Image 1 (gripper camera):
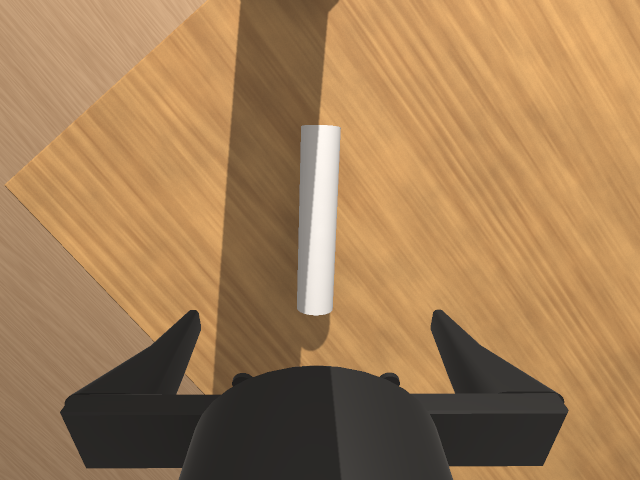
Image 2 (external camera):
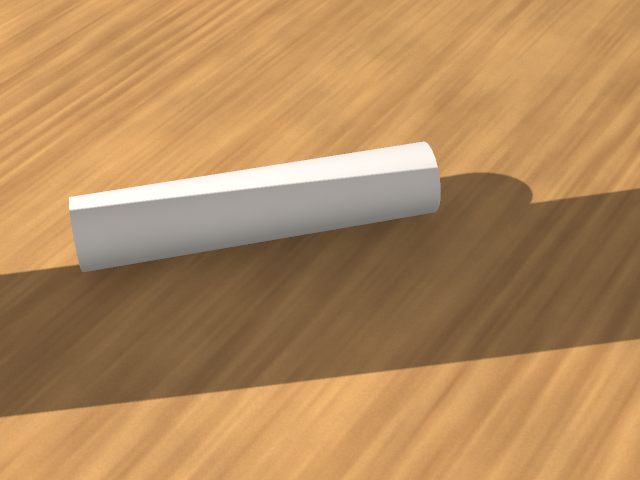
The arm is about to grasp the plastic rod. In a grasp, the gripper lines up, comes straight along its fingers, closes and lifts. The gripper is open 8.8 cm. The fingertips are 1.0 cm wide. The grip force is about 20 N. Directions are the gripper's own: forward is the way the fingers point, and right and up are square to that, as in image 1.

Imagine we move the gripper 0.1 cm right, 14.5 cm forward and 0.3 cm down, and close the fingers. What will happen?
It's held firmly, and lifts cleanly.

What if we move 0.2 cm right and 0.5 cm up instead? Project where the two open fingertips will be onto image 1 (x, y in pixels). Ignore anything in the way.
[203, 308] and [439, 308]

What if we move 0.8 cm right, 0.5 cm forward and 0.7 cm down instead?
[227, 323] and [446, 323]

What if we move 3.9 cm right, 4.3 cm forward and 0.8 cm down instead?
[305, 276] and [482, 276]

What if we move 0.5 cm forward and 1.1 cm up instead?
[199, 289] and [432, 289]

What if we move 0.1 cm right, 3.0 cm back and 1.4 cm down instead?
[181, 416] and [454, 415]

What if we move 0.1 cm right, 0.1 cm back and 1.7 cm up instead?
[195, 284] and [442, 284]

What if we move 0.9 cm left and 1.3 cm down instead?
[182, 345] and [404, 344]

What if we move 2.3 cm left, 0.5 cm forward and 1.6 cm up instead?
[134, 277] and [371, 277]
